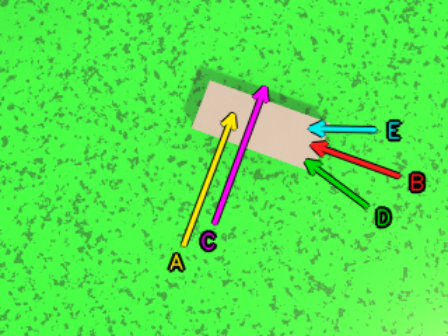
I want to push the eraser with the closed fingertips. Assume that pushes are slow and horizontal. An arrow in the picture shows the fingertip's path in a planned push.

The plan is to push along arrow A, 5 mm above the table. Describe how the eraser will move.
It slides, and turns clockwise by about 30° (seen from above).
